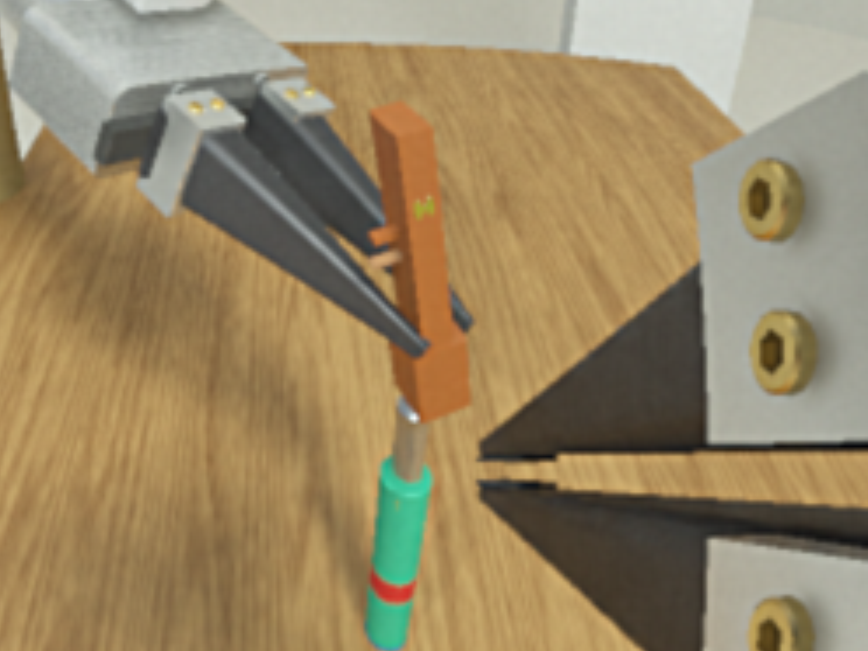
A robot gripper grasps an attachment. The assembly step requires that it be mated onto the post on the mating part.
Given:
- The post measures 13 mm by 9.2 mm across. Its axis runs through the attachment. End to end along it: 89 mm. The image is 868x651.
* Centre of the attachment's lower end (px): (431, 393)
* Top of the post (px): (414, 401)
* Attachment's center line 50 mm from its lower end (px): (416, 254)
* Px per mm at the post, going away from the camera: 2.2
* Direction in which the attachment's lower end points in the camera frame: [0.18, 0.63, 0.75]
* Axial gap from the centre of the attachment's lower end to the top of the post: 5.0 mm
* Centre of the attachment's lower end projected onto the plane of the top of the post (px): (430, 406)

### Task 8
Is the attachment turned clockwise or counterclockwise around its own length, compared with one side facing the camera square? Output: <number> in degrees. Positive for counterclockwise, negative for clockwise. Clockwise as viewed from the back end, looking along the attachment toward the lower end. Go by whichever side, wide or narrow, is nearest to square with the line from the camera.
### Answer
21

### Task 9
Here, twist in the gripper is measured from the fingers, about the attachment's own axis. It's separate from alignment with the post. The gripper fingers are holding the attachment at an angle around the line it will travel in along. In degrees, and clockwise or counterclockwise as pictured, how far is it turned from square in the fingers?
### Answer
30 degrees, clockwise

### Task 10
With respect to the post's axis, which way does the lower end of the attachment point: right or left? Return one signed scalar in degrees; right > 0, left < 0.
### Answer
9

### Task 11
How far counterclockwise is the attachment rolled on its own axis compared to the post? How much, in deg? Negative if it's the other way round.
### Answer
-3

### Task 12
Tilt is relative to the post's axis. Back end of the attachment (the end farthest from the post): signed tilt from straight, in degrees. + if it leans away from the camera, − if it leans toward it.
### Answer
-7°
